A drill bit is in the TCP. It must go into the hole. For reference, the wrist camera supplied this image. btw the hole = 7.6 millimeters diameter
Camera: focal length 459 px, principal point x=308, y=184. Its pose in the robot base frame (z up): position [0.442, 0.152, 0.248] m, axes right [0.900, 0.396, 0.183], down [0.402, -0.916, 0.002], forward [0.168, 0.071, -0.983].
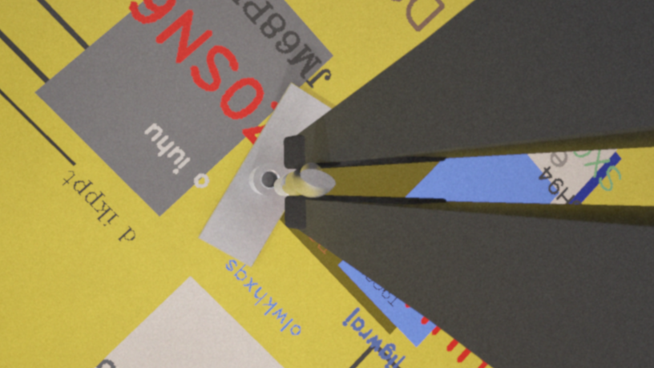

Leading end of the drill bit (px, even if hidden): x=283, y=186
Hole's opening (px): x=270, y=179
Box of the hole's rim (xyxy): [261, 171, 278, 187]
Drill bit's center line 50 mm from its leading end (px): x=298, y=183
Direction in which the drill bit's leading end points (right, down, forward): [-0.13, 0.02, 0.99]

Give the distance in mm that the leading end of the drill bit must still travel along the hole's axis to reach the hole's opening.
Hard to tell when looking along the axis: roughly 45 to 68 mm. A side view would settle it.
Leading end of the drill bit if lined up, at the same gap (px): x=283, y=178
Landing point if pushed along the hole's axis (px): x=269, y=185

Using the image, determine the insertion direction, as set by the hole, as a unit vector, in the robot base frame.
[0.00, 0.00, -1.00]

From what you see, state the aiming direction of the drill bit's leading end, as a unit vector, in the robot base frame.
[0.06, 0.00, -1.00]

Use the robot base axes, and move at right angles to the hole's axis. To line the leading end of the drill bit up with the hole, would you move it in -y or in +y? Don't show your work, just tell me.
+y

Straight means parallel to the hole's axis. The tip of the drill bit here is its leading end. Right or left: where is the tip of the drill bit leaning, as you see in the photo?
right

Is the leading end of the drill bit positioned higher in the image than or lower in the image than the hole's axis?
Lower

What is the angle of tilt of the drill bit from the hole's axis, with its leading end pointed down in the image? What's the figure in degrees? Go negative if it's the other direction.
+1.3
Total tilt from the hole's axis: 3.4 deg
